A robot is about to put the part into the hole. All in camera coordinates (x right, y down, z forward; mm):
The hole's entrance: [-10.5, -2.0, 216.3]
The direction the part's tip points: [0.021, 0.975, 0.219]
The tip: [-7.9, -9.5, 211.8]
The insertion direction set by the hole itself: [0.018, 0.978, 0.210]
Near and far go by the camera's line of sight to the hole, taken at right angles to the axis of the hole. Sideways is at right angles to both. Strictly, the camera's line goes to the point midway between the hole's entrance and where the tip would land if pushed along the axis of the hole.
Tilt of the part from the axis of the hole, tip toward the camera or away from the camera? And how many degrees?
away, 0.5°
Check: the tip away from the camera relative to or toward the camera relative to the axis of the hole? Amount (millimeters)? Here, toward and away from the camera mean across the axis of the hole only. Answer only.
toward, 3 mm
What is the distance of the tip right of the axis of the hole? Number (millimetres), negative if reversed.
3
